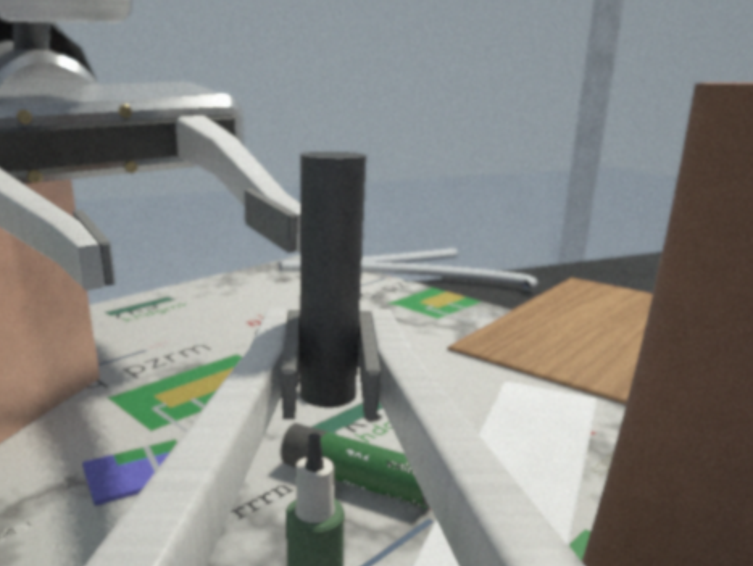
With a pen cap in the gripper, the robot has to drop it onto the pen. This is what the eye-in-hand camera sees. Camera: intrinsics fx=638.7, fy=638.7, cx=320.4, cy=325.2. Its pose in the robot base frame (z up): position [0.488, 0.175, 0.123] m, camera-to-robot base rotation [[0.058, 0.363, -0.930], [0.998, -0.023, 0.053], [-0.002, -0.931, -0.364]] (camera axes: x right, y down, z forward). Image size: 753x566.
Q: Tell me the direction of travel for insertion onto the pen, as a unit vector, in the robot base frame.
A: [0.00, 0.00, -1.00]

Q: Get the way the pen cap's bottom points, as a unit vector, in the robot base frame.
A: [0.01, -0.02, -1.00]
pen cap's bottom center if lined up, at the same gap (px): (314, 400)

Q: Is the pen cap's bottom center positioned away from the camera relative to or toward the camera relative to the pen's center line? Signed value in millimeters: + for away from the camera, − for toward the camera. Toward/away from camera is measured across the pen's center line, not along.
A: 2.1

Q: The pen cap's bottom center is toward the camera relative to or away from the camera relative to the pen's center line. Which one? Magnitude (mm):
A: away, 2.1 mm
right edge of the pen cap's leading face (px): (356, 395)

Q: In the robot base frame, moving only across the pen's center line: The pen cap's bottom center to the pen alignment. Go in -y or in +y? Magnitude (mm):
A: -y, 2.8 mm

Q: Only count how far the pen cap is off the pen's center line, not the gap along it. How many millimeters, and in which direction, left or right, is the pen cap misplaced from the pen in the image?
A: 2.7 mm, right

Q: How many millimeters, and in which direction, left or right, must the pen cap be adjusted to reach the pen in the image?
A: 2.7 mm, left
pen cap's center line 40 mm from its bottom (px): (332, 188)
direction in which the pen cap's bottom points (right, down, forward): [-0.02, 0.93, 0.36]

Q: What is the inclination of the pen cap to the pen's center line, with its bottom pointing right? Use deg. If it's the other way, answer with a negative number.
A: -1
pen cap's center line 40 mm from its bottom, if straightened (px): (328, 188)
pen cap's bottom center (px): (327, 395)
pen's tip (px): (314, 436)

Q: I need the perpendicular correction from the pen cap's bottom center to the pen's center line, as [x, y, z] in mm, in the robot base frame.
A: [1.9, -2.8, 0.0]
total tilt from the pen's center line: 1 degree
